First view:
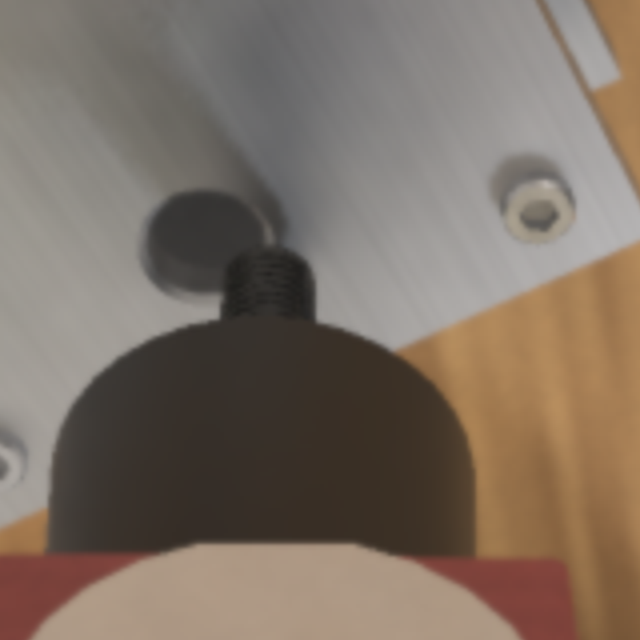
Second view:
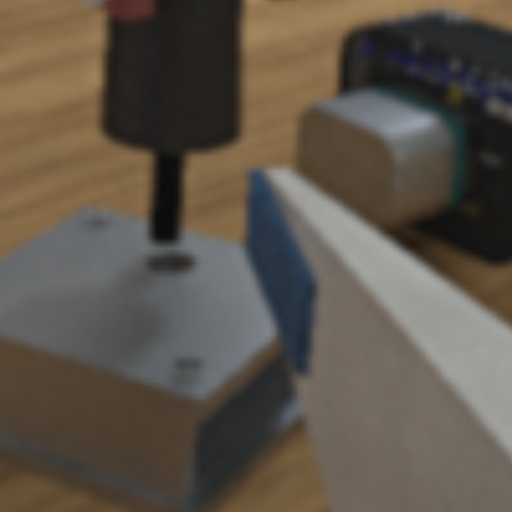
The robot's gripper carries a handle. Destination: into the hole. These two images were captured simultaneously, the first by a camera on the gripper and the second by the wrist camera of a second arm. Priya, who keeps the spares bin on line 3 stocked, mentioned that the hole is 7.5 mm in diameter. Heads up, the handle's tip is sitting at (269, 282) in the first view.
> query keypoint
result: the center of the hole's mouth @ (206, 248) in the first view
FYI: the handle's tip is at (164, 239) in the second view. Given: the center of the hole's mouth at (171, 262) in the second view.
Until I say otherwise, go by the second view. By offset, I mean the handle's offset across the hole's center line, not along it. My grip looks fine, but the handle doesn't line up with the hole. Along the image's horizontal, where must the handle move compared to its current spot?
To the right of it.
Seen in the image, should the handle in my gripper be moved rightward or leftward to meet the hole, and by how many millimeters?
Rightward, 1 mm
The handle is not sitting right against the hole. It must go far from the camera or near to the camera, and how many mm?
Near to the camera, by 4 mm.
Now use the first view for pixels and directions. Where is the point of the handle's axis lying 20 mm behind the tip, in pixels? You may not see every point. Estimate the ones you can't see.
(262, 491)
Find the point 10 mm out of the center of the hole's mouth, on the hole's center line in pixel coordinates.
(201, 340)
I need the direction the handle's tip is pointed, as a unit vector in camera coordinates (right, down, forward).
[0.01, -0.69, 0.72]
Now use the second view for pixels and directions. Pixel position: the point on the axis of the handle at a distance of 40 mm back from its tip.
(175, 10)
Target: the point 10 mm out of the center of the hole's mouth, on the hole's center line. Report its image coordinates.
(172, 207)
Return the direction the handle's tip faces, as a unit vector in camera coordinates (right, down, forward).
[0.00, 0.92, 0.39]
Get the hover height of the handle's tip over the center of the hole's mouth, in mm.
2 mm
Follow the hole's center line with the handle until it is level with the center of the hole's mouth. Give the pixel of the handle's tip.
(164, 252)
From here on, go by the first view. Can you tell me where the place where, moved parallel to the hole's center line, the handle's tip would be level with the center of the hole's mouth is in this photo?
(269, 261)
